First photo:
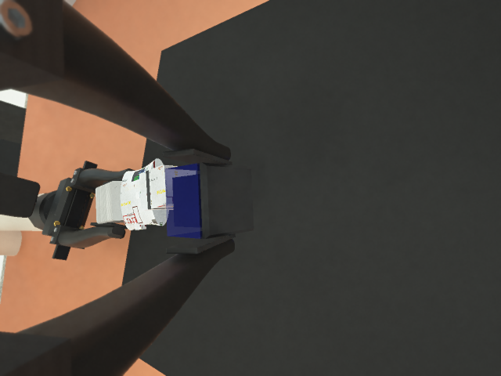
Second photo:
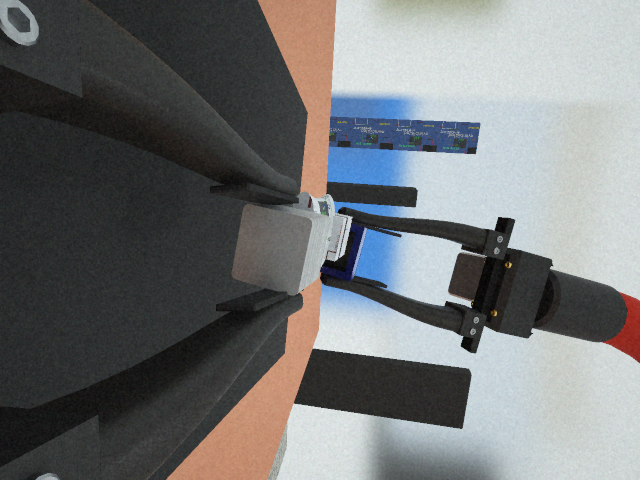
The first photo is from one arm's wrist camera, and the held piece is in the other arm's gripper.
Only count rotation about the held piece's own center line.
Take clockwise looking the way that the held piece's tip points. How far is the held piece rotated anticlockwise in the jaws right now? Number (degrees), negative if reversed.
-16.7
